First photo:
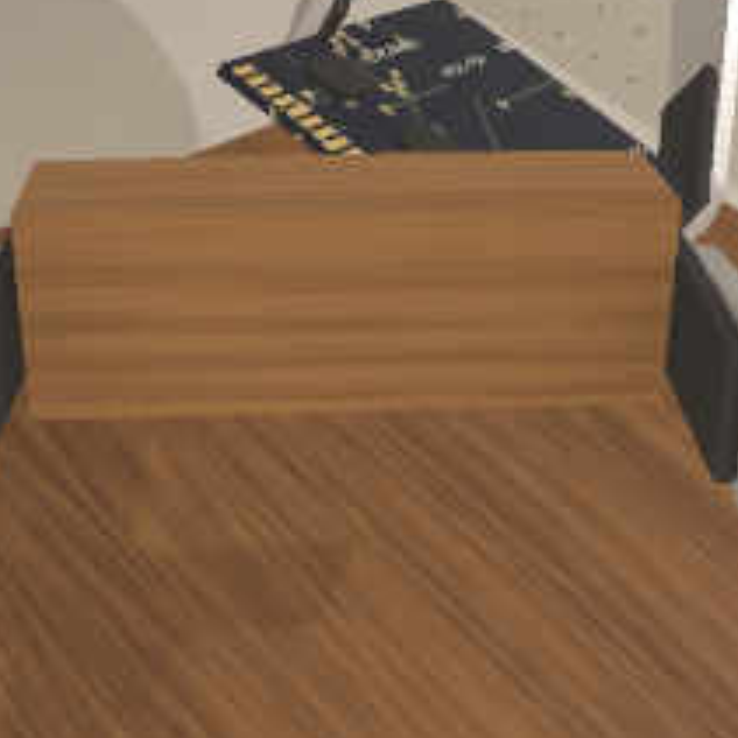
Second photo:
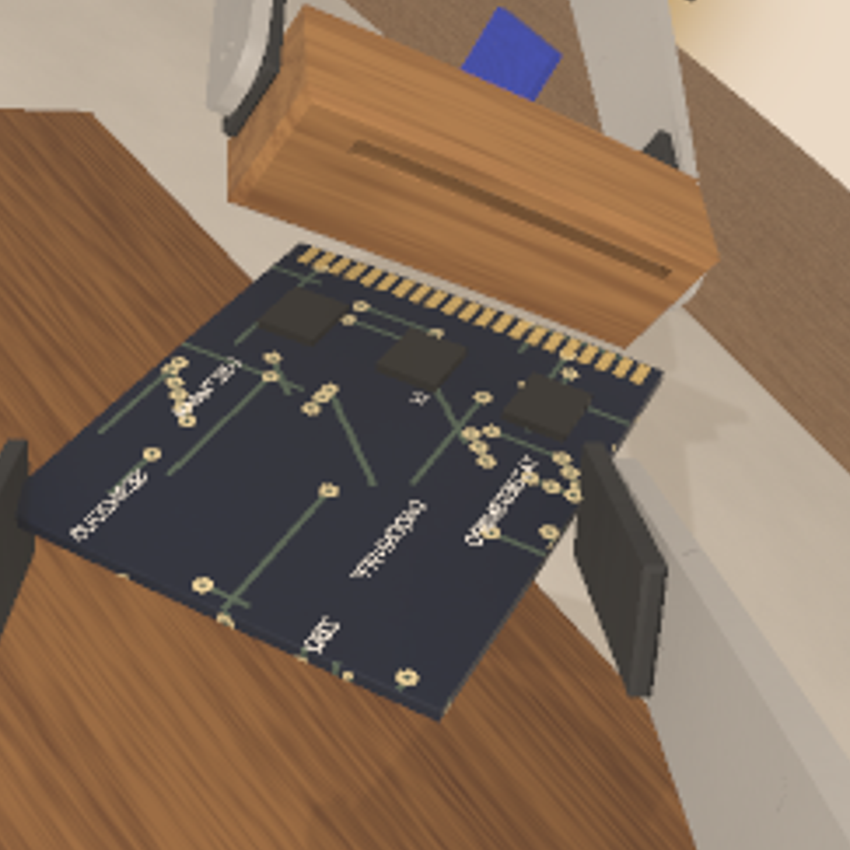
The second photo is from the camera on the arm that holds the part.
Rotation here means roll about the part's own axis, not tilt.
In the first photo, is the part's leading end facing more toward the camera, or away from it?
toward
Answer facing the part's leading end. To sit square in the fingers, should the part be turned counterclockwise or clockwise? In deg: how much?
clockwise, 3°
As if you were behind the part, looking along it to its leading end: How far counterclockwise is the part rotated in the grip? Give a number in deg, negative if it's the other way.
-3
